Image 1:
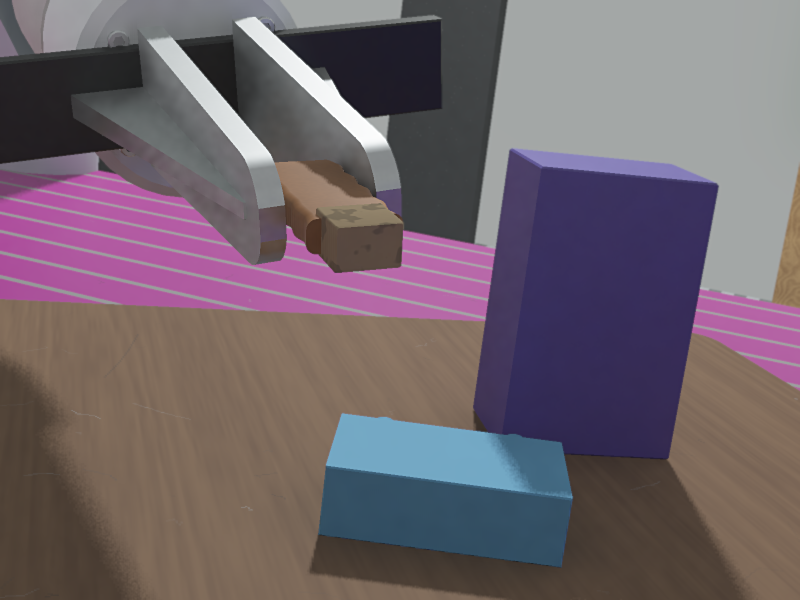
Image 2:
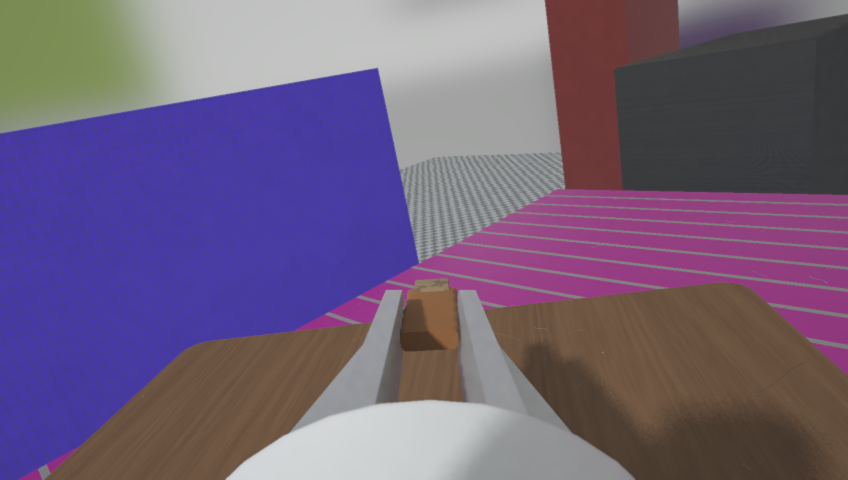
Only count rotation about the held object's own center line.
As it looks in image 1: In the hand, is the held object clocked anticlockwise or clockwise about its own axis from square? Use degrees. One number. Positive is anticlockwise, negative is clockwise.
-4
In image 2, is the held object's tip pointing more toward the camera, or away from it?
Away
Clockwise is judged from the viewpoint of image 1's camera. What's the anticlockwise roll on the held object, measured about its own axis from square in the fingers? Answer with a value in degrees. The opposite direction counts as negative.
-4
